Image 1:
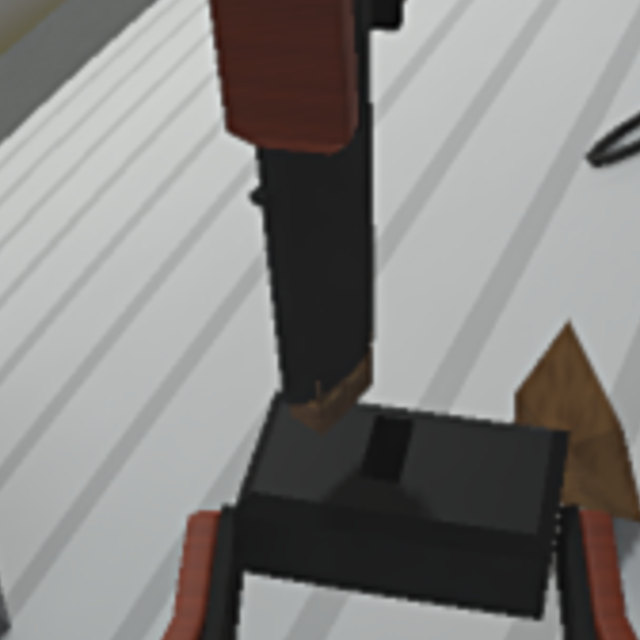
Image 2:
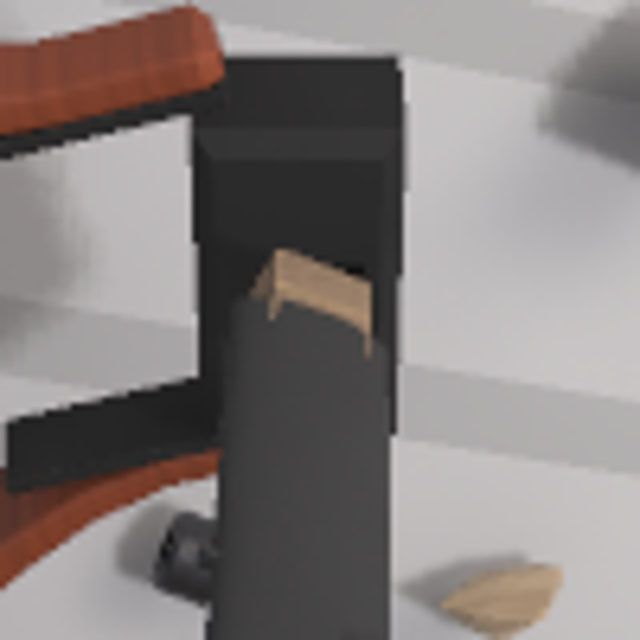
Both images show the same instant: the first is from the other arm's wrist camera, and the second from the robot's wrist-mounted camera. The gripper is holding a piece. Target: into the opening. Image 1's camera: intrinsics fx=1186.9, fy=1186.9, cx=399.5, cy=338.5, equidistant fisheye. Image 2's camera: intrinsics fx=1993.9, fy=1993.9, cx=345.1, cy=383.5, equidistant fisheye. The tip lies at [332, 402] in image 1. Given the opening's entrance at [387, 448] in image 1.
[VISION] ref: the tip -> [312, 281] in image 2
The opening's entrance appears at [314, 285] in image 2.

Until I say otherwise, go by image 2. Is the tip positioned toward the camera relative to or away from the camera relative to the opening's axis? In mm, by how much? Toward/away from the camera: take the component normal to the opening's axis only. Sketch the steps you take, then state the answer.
Image 2: tip at [312, 281], opening at [314, 285]
Image 1: tip at [332, 402], opening at [387, 448]
Let g be the gap along the axis, d the offset away from image 2's camera, and s the offset to the right in image 2
s ≈ -0.2 mm
In image 2 it looks -0.3 mm out along the axis: 0.61 g + 0.79 d = -0.3
In image 1 it looks 5.9 mm out along the axis: 0.63 g - 0.17 d + 0.76 s = 5.9
Solving: g = 7.9 mm, d = -6.5 mm
So: 6.5 mm toward
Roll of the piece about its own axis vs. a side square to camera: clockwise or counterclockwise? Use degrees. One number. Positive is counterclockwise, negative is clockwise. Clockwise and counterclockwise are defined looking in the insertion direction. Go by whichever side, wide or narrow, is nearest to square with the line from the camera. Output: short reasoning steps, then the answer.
Across its tip, its midline runs from [268, 264] to [356, 298]
Square to the camera, that would run from [263, 280] to [361, 283]
So it's rolled about 24° clockwise
So: -24
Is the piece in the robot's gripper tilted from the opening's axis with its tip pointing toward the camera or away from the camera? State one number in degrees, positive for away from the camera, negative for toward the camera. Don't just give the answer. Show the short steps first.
Tip at [312, 281]
30 mm back along its center line: [304, 509]
If it were straight, that would be at [317, 501]
The difference has a component of 7.7 px away from the camera
At about 8.59 px/mm, that's 7.7 / 8.59 = 0.9 mm
Its tail end leans asin(0.9 / 30) = 2° that way, so its tip points toward the camera
So: -2
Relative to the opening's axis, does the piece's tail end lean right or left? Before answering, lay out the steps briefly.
Tip at [312, 281]
30 mm back along its center line: [304, 509]
If it were straight, that would be at [317, 501]
The difference has a component of 13.3 px left
At about 11.96 px/mm, that's 13.3 / 11.96 = 1.1 mm
Its tail end leans asin(1.1 / 30) = 2° that way, so its tip points right
So: Left
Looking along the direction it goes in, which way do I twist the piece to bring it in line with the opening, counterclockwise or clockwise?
Twist it 26° counterclockwise.
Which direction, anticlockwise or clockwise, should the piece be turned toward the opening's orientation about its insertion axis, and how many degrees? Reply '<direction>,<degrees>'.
anticlockwise,26
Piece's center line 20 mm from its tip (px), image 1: [325, 287]
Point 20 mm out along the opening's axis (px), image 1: [382, 337]
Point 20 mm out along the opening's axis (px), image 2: [317, 418]
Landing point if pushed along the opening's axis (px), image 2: [311, 232]
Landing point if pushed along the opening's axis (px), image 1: [336, 442]
